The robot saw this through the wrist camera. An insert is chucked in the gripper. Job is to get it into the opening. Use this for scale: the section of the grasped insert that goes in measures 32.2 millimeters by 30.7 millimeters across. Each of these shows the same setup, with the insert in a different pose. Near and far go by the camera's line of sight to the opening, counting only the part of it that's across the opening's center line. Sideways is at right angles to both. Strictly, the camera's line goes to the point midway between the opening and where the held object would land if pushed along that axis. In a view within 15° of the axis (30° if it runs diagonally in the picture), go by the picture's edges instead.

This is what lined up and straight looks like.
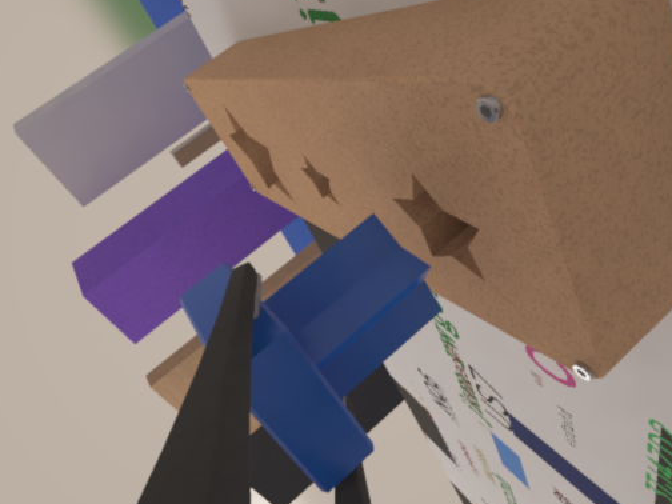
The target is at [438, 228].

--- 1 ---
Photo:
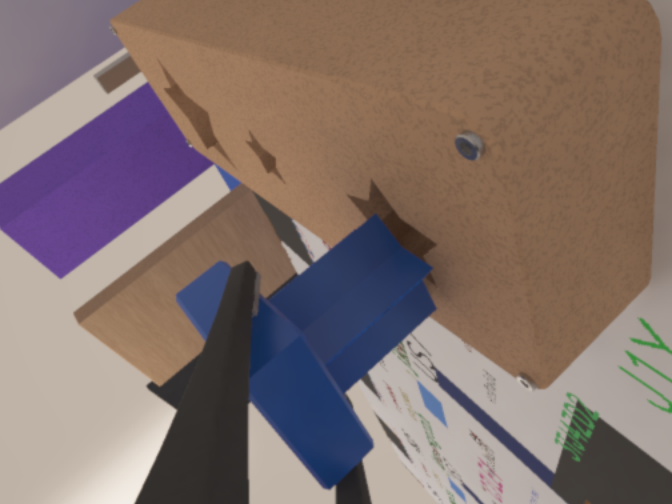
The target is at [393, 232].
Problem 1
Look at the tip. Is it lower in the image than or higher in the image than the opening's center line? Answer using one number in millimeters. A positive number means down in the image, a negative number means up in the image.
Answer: 6
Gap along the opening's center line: 2 mm

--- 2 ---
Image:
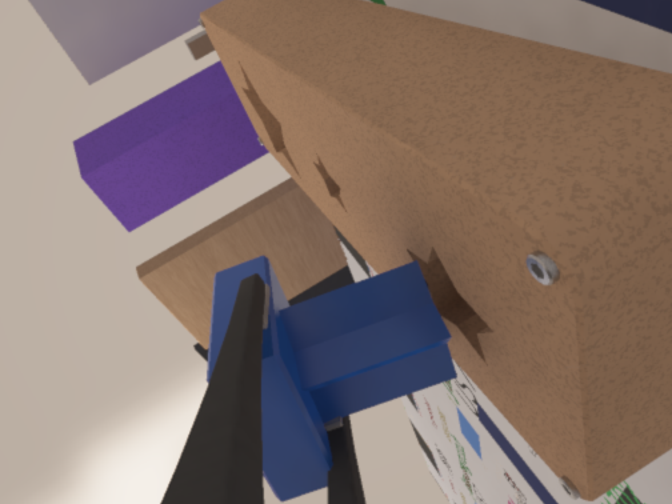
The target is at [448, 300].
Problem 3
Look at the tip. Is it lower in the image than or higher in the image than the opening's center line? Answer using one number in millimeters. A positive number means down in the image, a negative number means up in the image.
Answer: 1
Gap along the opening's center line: 4 mm

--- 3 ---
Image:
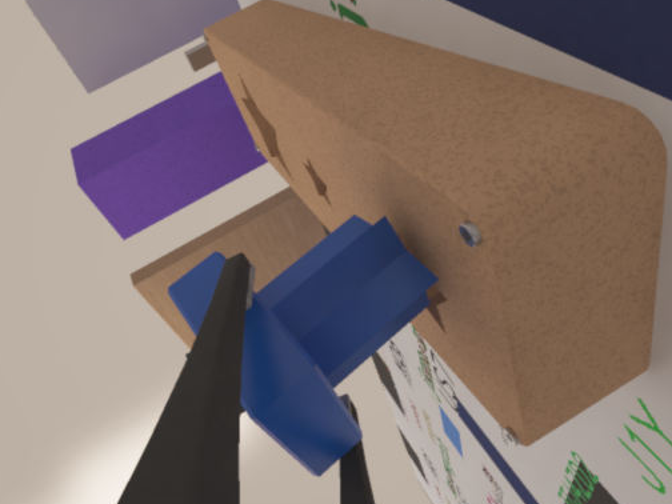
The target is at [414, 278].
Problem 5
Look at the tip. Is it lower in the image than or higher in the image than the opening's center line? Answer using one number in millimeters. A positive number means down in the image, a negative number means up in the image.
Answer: -8
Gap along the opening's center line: 4 mm

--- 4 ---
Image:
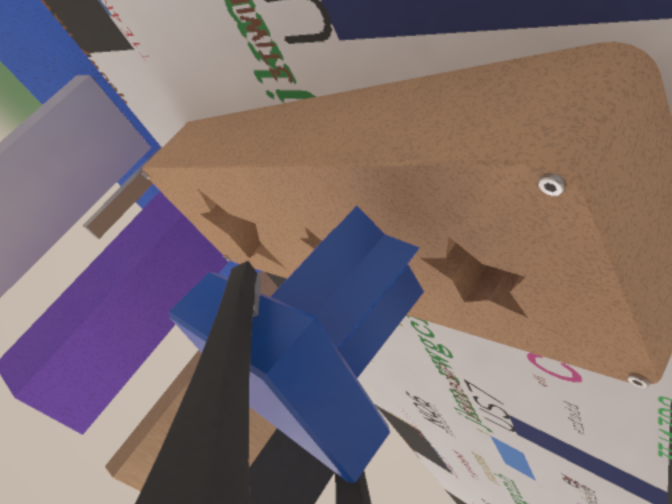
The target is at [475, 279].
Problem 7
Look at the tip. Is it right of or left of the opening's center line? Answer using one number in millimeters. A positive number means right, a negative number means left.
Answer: -27
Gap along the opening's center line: 13 mm

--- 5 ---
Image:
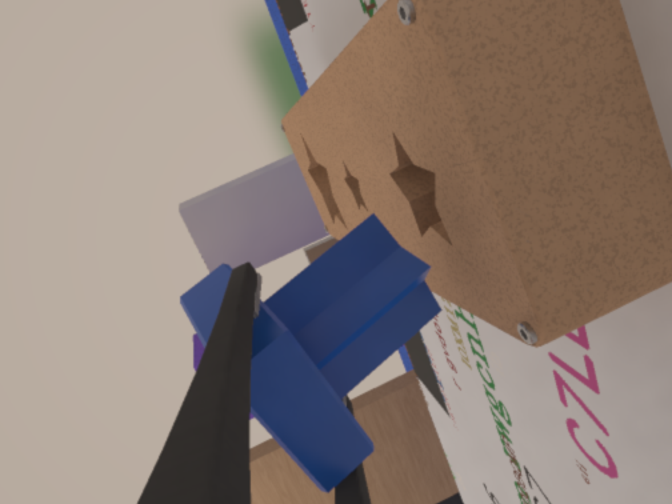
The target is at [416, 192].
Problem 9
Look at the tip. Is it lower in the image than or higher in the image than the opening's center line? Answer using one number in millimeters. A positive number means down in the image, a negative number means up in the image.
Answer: 15
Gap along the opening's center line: 14 mm

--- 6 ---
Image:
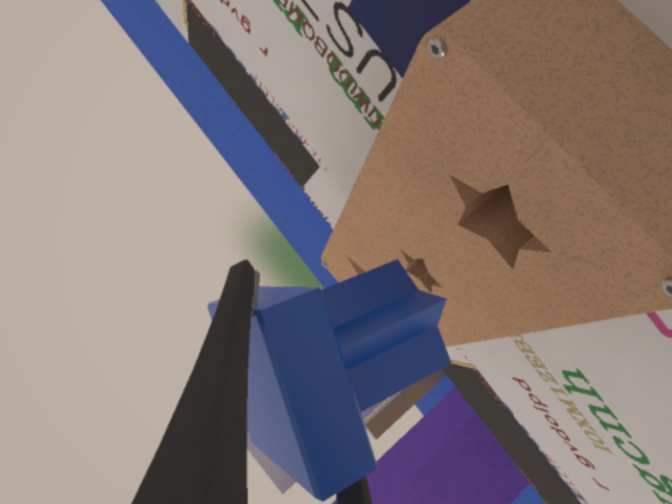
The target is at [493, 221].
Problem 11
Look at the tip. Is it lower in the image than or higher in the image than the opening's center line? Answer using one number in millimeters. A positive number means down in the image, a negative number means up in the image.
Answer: 5
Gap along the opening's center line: 34 mm

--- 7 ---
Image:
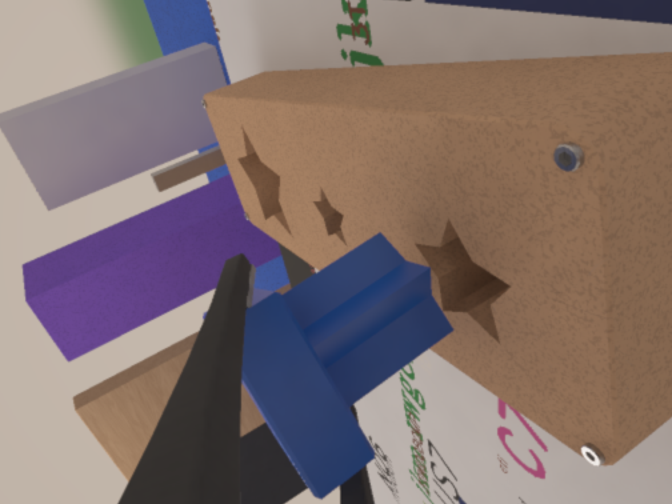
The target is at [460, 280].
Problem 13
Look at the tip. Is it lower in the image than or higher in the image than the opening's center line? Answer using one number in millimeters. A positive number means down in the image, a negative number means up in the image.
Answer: -6
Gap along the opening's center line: 9 mm
